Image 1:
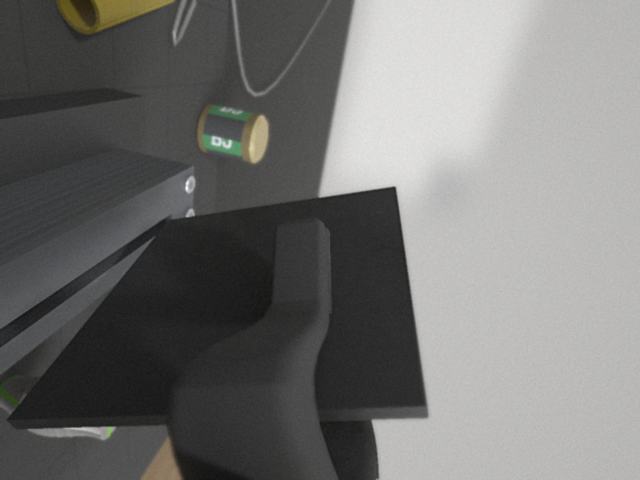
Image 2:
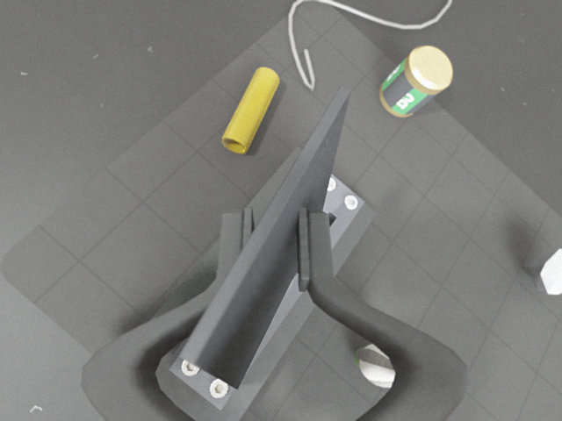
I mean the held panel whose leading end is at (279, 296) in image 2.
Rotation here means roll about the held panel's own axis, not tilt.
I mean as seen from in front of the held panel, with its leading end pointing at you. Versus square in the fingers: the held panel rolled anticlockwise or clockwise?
Anticlockwise

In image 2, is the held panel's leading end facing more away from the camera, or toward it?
Away

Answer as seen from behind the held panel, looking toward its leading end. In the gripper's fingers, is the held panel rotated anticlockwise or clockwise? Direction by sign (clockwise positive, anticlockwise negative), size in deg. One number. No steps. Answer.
27

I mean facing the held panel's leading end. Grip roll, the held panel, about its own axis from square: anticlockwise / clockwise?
Anticlockwise
